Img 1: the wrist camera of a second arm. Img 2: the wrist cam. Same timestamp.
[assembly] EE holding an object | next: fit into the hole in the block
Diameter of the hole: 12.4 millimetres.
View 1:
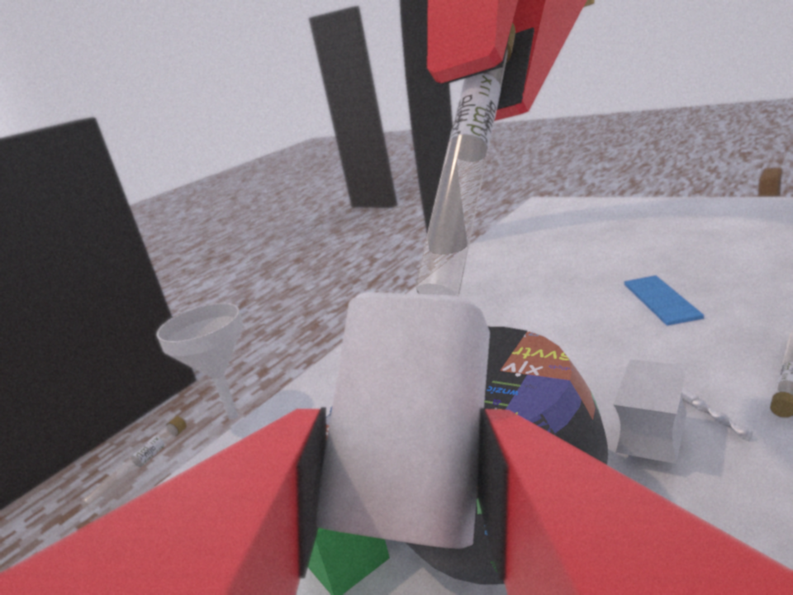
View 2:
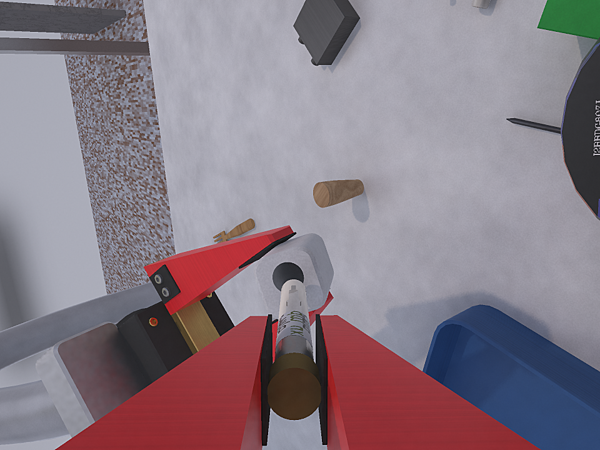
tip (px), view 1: [436, 293]
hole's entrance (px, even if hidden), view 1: [410, 313]
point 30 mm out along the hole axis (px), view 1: [426, 183]
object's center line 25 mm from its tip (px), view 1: [457, 196]
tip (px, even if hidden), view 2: [293, 290]
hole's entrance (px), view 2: [288, 277]
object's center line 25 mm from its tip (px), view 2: [293, 311]
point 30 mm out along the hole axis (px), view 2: [272, 298]
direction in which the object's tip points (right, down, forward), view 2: [-0.02, -0.12, 0.99]
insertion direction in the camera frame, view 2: [0.14, -0.11, 0.98]
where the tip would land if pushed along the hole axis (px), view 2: [295, 287]
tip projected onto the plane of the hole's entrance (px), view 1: [433, 316]

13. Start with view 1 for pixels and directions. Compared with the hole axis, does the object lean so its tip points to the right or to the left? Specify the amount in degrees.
left, 5 deg

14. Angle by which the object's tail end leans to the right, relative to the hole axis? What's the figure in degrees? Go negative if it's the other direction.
5

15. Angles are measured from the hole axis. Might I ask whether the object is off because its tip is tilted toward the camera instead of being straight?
Yes

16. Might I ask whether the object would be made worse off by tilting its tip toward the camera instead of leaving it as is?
Yes
